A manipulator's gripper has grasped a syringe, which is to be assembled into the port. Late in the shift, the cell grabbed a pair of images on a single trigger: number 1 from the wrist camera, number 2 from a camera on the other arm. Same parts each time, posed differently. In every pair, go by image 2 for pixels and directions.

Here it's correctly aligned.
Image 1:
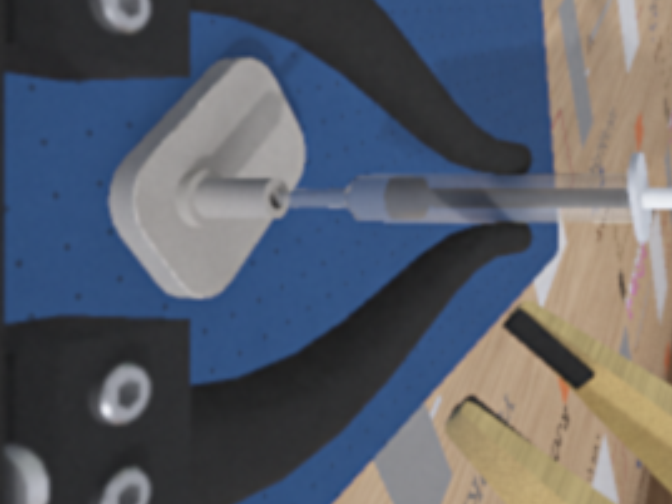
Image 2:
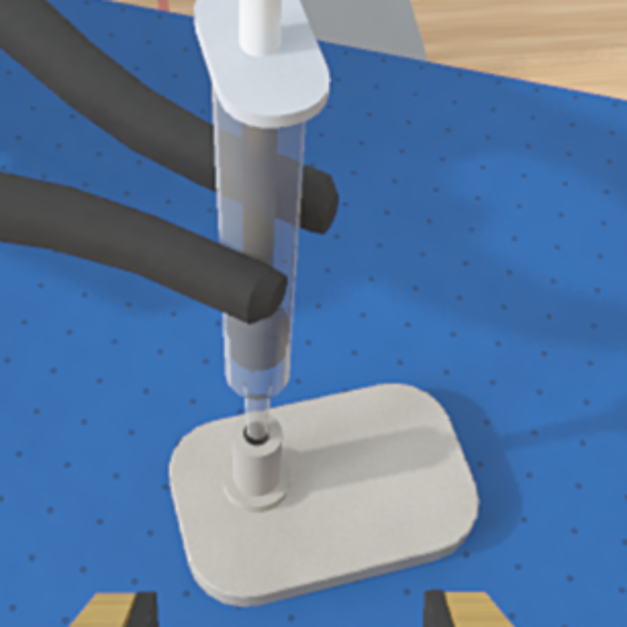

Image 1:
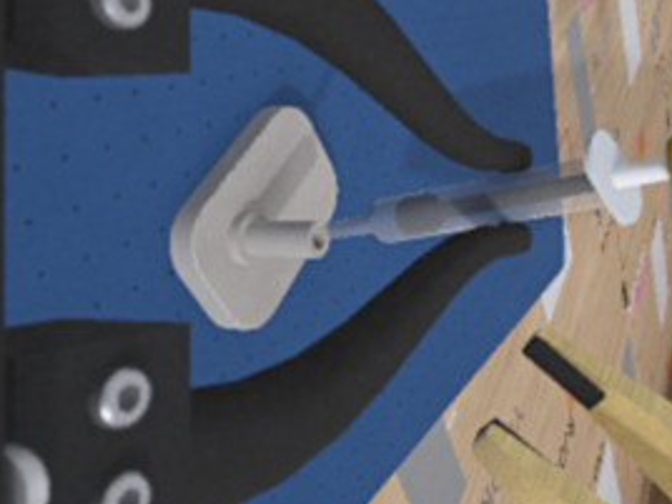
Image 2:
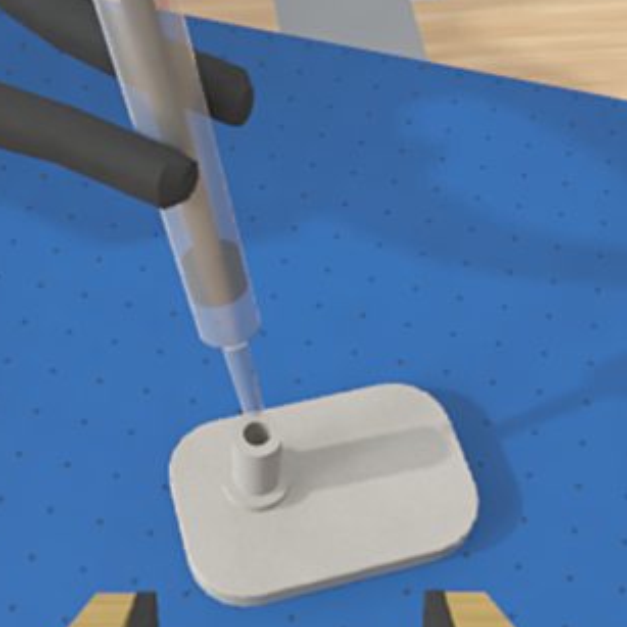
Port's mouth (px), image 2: (257, 433)
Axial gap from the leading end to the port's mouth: 3.5 mm

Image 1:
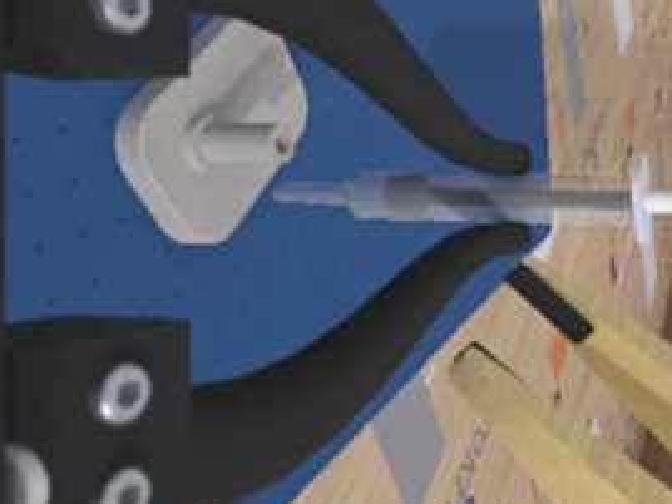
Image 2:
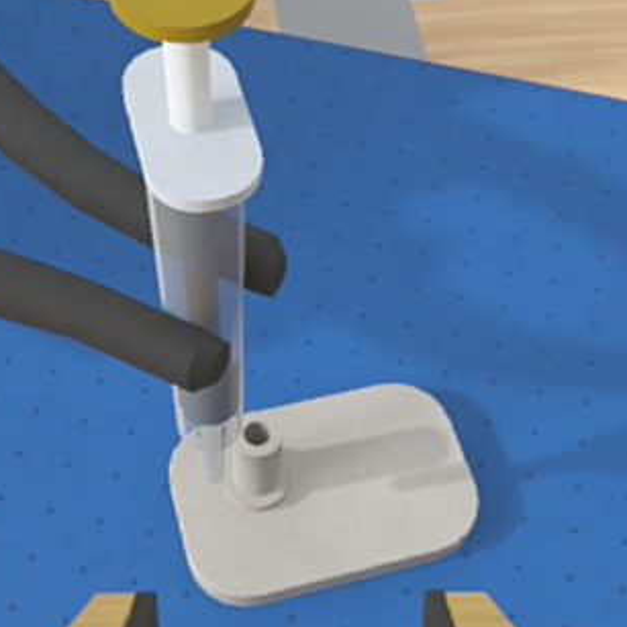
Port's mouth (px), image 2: (257, 433)
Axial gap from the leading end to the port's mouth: 0.8 mm
